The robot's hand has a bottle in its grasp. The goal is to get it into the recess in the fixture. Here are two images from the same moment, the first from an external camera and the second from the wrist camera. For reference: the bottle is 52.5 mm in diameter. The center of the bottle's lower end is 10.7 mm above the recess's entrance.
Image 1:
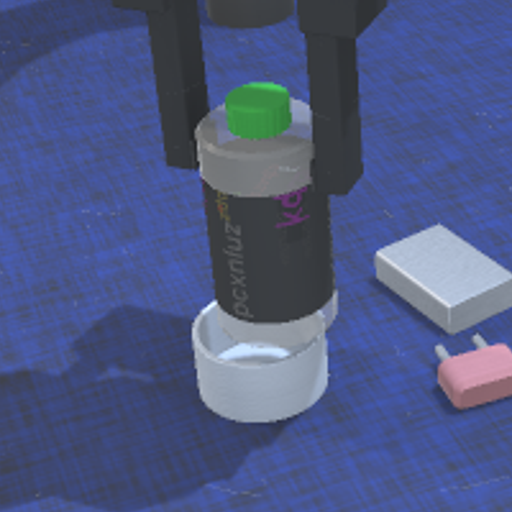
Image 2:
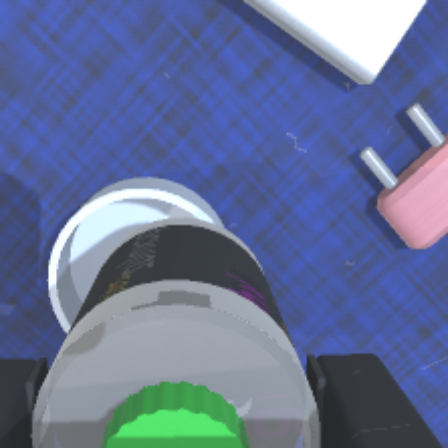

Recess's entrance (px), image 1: (258, 325)
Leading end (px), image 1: (277, 315)
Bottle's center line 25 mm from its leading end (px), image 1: (273, 268)
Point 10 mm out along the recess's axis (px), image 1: (256, 307)
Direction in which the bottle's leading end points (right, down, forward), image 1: [0.04, 0.87, 0.50]
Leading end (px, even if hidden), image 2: (181, 304)
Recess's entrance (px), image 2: (142, 285)
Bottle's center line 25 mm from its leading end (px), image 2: (180, 329)
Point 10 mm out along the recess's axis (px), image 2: (140, 293)
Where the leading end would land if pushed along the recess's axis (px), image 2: (181, 295)
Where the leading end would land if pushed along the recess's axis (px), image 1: (279, 334)
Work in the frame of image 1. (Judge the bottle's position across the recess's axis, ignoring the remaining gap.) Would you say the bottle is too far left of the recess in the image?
No
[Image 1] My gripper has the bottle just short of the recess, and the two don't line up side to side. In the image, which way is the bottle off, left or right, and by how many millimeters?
Right, 9 mm
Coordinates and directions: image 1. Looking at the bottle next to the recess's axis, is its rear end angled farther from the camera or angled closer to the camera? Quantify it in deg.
0°
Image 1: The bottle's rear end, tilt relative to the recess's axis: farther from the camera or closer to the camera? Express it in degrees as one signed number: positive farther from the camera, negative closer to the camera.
0
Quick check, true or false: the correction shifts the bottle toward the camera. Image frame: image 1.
False
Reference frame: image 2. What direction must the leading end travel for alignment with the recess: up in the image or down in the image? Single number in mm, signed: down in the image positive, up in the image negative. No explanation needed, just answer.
-3
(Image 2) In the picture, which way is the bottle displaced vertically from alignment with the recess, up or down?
Down
